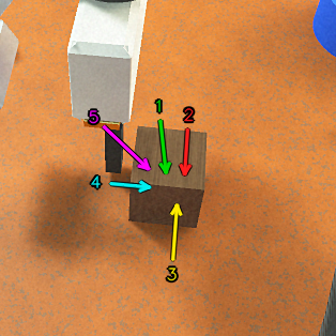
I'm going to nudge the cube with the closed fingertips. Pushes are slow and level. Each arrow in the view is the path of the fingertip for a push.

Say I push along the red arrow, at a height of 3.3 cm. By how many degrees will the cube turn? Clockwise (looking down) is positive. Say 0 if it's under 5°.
21
